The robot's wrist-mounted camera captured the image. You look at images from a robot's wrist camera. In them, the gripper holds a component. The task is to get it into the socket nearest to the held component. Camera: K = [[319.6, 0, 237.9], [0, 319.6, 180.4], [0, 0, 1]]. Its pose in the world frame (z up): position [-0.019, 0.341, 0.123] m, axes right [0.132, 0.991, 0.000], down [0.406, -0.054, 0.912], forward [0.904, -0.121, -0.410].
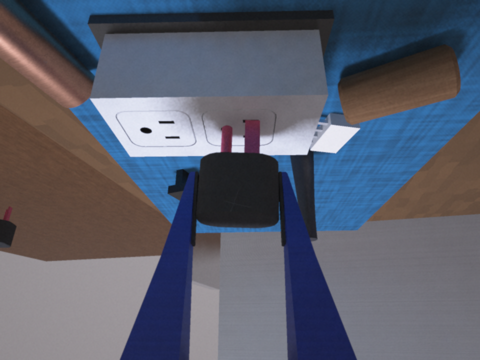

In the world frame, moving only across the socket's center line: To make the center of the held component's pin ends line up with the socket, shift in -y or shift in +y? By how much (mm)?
1 mm -y

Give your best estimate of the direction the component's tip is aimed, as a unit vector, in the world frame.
[-0.06, 0.04, -1.00]

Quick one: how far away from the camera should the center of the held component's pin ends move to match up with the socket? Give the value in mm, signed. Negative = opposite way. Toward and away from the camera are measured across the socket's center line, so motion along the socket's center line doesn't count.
4

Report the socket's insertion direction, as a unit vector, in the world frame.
[0.00, 0.00, -1.00]

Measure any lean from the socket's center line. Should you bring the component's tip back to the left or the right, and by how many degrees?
The left, 2°

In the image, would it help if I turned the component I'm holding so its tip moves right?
No
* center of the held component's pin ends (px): (240,127)
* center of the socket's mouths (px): (239,129)
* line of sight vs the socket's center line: 57 degrees
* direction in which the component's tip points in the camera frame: [0.03, -0.94, 0.35]
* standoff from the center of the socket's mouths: 2 mm
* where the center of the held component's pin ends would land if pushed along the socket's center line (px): (240,123)
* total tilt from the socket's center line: 4 degrees
